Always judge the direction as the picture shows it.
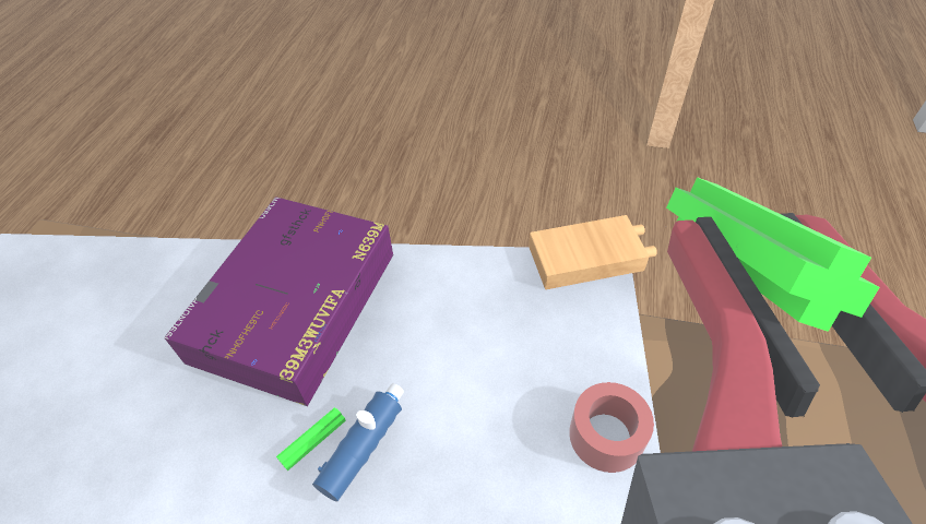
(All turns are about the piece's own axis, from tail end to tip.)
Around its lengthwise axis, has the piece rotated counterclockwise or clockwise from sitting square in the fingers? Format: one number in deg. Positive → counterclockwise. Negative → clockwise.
-21
